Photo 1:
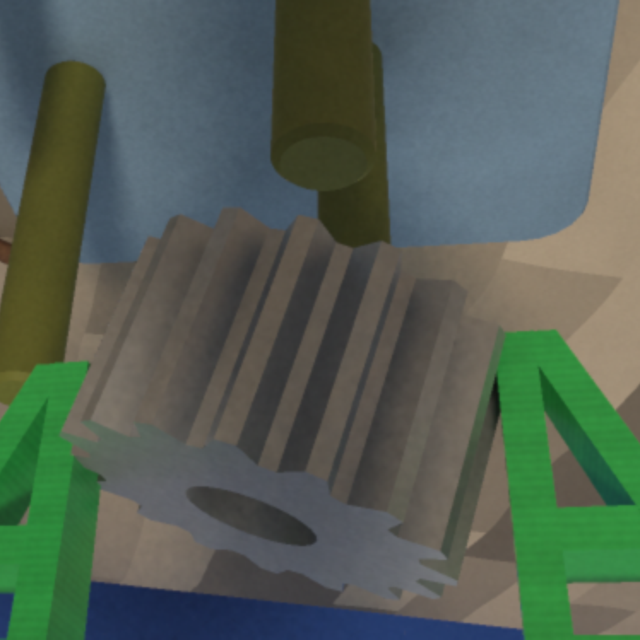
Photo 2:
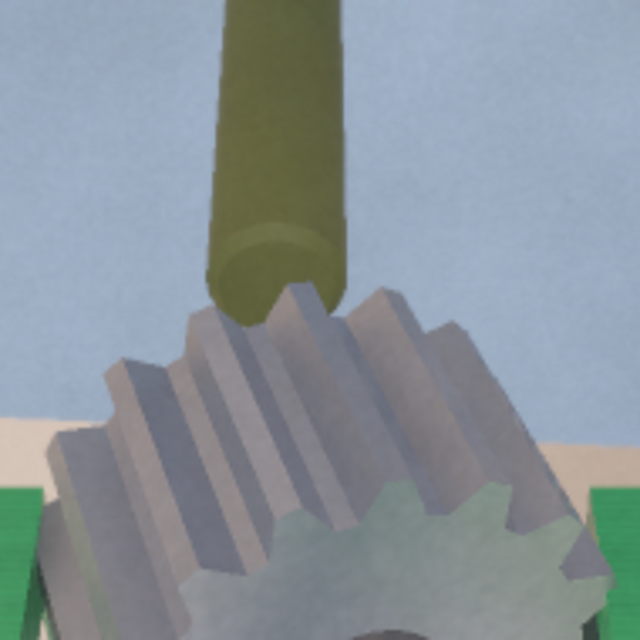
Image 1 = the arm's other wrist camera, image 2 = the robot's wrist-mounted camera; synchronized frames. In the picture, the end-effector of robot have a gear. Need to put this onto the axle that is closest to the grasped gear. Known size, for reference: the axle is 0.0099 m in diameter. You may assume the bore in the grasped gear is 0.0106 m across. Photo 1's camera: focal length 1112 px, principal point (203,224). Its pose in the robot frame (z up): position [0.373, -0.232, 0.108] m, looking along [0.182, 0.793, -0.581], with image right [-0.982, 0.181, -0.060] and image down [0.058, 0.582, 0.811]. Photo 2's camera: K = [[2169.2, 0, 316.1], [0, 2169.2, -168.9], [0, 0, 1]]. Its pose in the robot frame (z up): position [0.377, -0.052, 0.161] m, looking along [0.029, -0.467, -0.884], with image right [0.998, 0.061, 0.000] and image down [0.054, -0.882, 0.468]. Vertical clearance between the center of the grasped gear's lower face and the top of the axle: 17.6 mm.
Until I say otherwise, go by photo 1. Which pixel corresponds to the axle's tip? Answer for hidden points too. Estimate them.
(323,164)
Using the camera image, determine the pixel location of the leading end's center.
(319,317)
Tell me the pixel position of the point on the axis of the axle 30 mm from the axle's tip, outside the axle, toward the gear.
(324,464)
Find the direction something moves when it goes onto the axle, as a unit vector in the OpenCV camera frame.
[0.06, -0.81, 0.58]
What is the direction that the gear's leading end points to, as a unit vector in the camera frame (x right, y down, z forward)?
[0.35, -0.82, 0.45]
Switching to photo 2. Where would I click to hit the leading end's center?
(273,490)
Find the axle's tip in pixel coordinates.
(276,287)
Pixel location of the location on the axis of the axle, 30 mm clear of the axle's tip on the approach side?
(267,628)
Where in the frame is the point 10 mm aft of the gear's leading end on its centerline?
(322,604)
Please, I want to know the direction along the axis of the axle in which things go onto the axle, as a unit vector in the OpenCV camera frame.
[0.00, -0.47, 0.88]
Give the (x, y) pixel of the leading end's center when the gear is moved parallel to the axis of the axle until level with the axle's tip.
(277,305)
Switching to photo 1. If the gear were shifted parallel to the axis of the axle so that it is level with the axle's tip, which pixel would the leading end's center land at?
(319,154)
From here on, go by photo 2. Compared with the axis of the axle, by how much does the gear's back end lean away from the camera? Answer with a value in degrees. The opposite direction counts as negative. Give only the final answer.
-2.7
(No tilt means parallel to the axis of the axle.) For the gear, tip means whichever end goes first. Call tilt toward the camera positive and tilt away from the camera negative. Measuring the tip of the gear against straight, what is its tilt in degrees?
-2.7°
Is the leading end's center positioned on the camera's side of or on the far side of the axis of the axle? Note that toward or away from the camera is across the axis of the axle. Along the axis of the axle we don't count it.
Far side
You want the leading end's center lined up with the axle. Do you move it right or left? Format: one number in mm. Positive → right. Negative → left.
0
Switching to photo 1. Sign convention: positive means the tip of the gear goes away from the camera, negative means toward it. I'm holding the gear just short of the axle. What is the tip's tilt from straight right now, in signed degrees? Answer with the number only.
-5.0
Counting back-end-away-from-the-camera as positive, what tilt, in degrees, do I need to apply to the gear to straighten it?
-5.0 degrees
